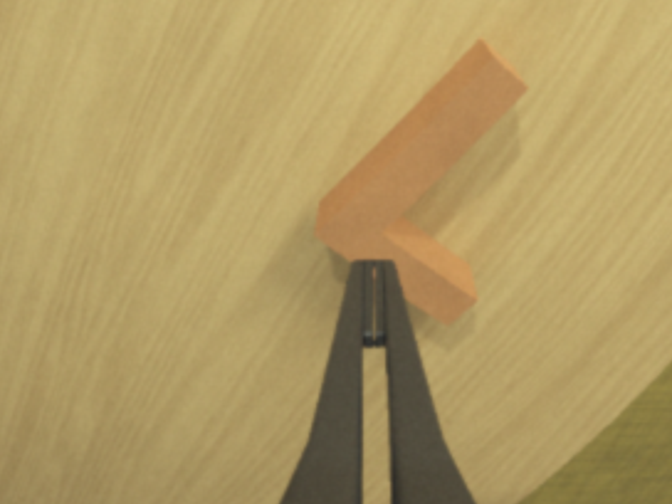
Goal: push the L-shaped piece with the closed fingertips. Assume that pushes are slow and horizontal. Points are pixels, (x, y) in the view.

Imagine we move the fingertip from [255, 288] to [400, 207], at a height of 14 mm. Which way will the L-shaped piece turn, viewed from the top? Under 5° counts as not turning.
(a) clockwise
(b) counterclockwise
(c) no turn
c
